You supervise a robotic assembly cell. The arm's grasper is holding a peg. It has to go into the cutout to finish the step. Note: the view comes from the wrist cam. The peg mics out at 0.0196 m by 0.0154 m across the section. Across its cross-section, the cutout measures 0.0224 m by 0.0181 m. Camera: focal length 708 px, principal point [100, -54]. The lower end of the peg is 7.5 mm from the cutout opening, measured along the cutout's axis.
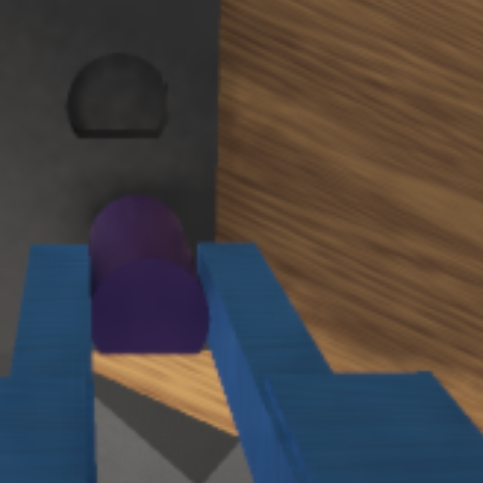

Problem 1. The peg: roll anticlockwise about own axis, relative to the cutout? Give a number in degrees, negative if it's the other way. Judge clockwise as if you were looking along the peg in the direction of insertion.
0.8

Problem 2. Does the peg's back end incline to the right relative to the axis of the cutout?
no

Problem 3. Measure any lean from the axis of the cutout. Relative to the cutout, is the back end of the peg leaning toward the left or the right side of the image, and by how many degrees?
Toward the left side, 2.1 degrees

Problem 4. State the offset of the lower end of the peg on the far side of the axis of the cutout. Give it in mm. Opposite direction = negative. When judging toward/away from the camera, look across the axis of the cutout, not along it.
26.1

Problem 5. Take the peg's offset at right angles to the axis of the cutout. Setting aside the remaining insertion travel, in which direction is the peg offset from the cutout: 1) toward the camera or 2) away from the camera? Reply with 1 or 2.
2

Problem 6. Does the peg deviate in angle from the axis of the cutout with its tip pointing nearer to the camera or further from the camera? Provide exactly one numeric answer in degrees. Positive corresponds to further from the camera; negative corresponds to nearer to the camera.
1.1

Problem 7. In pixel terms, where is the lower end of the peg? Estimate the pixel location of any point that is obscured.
[136, 243]

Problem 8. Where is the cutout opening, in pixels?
[119, 105]

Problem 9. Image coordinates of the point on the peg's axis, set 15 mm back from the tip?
[142, 277]

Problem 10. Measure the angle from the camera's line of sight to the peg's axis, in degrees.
22.6°

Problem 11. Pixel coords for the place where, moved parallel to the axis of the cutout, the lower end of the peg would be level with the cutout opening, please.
[132, 228]
